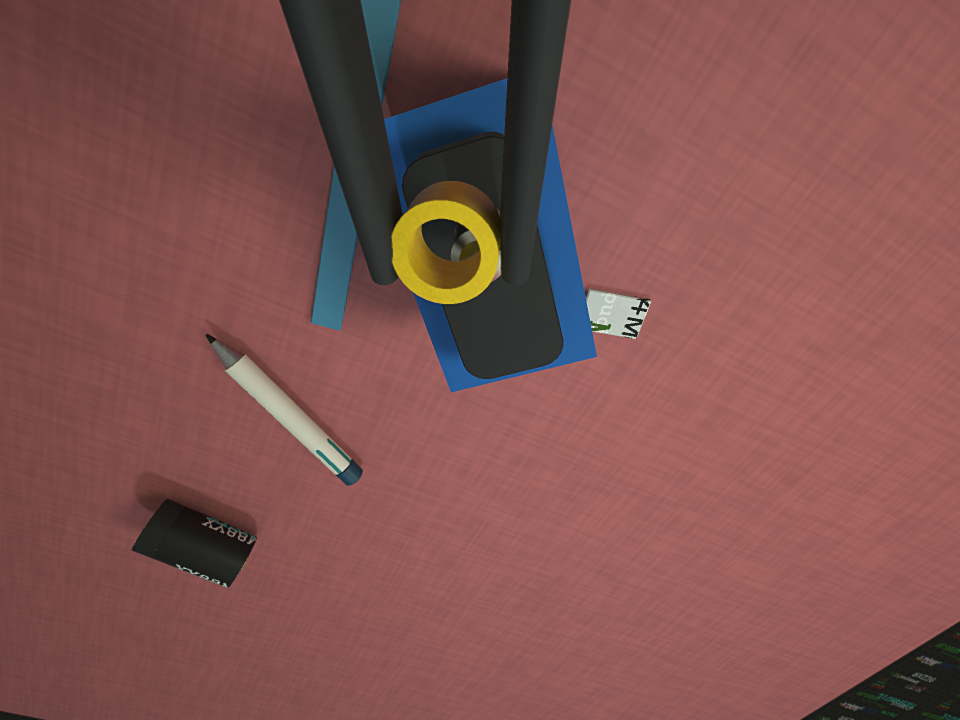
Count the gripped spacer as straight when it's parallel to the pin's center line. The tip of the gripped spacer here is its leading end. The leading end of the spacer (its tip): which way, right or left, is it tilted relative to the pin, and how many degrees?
Right, 5°

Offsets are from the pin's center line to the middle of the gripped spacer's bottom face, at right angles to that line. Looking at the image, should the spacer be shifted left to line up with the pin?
No

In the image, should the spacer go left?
No

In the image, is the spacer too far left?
Yes

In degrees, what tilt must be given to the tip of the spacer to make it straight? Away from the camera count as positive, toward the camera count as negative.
+5°

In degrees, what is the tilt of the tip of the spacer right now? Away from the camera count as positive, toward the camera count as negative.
-5°

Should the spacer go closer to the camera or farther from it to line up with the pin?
Farther

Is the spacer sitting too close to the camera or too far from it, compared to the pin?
Too close

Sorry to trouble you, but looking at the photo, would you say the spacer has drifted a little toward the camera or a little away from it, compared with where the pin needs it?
toward
